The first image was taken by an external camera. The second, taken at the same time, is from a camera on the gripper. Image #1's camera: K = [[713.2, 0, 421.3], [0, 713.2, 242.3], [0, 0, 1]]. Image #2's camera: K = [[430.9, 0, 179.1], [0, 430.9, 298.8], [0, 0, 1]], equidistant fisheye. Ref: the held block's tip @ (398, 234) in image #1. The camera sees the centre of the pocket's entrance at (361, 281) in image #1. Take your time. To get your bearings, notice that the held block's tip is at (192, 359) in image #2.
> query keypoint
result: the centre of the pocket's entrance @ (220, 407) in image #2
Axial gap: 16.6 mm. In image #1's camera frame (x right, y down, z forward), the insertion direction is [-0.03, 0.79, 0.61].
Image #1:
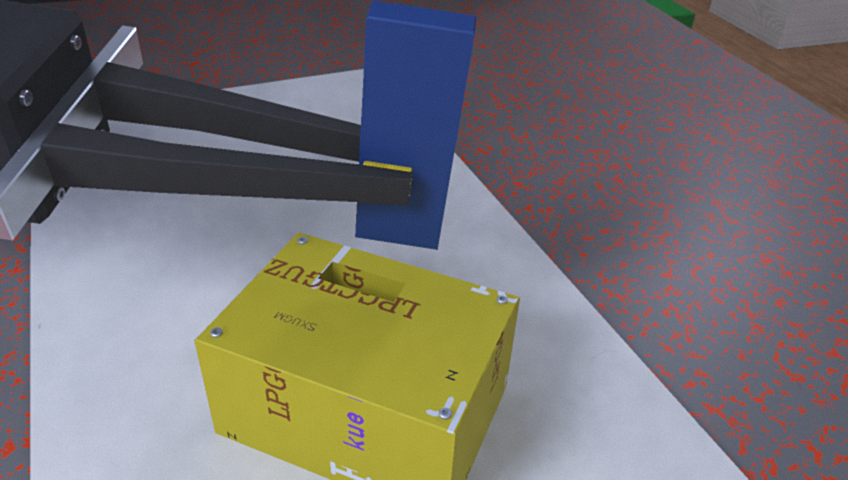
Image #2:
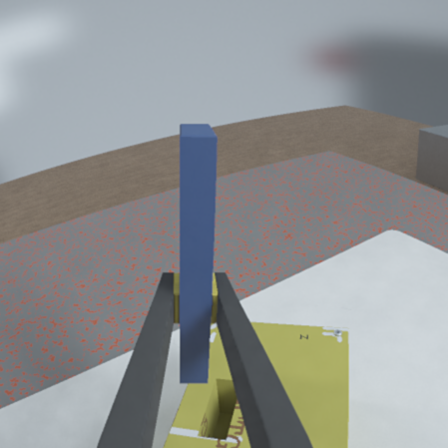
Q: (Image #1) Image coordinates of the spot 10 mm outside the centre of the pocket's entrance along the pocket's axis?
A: (361, 260)

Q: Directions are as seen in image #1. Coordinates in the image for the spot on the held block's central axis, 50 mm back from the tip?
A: (410, 127)

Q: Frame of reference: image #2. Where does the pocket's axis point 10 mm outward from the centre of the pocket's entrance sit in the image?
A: (219, 390)

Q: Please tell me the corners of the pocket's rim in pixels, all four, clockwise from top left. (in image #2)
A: (215, 378), (242, 381), (226, 440), (197, 436)

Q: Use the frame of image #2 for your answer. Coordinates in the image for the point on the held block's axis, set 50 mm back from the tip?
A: (195, 243)

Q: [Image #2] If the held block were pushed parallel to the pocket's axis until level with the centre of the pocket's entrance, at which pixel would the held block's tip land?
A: (197, 387)

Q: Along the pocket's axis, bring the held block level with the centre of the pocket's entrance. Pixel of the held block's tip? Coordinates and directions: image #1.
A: (397, 268)

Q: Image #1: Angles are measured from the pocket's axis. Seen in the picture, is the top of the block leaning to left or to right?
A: right

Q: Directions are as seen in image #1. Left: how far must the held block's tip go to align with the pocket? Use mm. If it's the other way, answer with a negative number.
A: 13.8

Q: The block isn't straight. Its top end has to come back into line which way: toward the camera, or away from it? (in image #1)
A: away

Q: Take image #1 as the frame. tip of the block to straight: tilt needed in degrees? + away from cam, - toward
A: -8°

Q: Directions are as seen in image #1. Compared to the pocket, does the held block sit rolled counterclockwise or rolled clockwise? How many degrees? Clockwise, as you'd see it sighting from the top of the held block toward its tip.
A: Counterclockwise, 17°

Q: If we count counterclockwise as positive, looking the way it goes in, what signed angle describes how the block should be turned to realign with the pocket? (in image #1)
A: -17°

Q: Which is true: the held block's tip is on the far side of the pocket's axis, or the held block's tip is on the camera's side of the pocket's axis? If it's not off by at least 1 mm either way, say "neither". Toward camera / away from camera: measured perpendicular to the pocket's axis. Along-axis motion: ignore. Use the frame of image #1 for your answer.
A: Far side

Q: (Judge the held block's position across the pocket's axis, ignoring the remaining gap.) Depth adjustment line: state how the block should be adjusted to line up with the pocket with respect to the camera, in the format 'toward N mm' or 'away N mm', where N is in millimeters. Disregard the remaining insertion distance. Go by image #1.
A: toward 7.2 mm

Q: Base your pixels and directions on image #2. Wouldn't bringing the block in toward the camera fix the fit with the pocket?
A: Yes

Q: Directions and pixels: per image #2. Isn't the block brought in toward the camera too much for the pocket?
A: No

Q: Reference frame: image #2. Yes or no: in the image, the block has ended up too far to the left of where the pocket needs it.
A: Yes

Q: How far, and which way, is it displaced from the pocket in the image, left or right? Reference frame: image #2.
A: 8.7 mm left

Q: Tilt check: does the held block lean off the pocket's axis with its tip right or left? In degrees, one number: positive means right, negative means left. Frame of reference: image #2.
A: -8

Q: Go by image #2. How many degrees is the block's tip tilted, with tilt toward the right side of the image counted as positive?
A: -8°

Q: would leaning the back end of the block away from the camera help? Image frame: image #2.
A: no

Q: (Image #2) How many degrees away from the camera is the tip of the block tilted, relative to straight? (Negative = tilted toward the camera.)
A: -5°
